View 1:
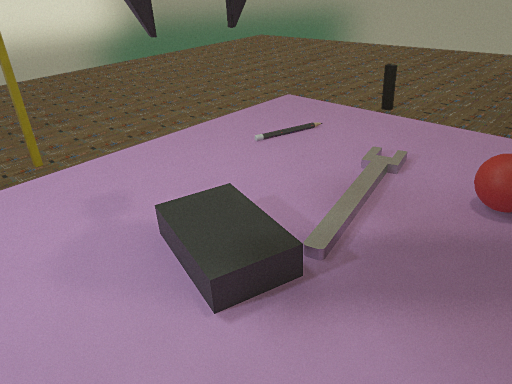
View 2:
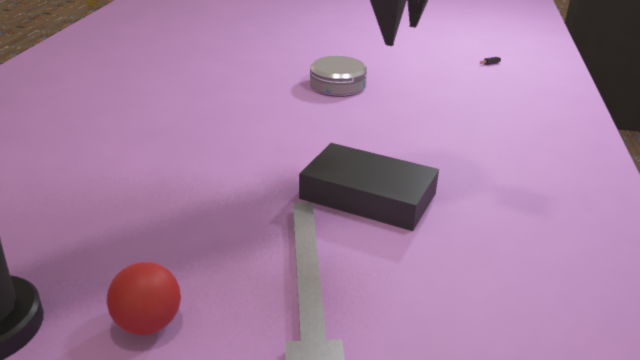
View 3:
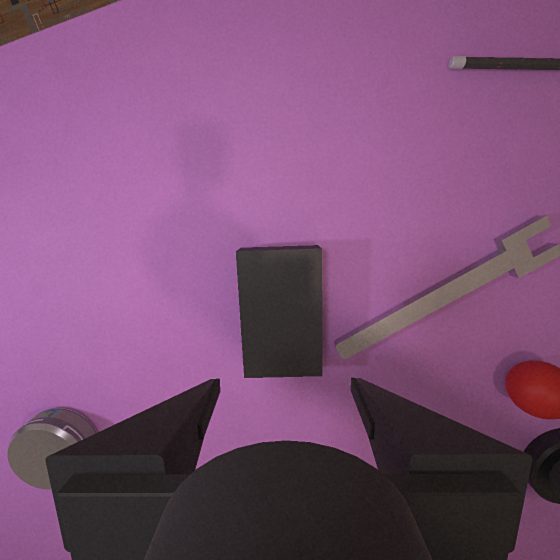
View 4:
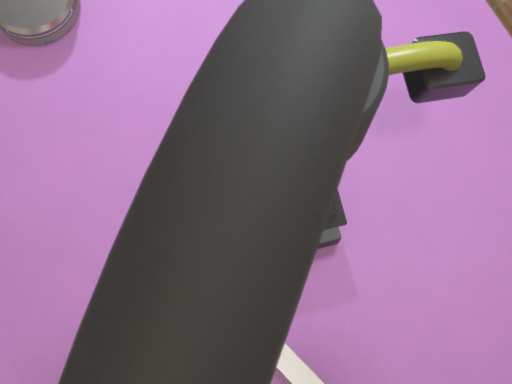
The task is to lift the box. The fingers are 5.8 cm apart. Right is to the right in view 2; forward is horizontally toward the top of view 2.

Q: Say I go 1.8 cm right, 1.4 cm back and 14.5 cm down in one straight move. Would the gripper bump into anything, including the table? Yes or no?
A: No
